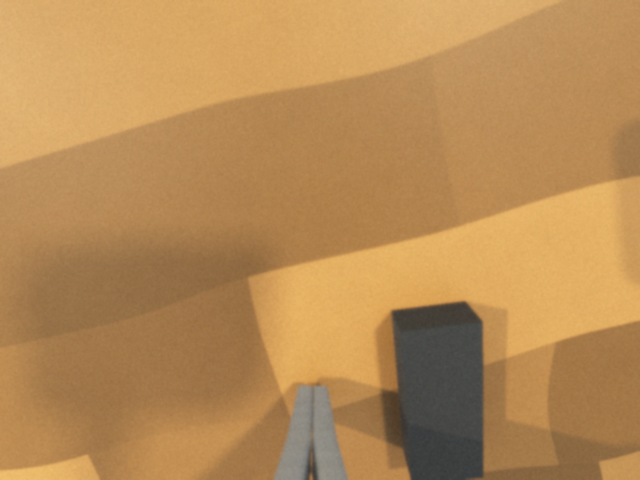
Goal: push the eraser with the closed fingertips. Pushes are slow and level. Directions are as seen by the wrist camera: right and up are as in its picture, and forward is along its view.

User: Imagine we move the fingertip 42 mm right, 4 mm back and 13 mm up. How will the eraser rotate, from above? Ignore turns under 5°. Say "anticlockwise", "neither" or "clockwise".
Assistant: clockwise
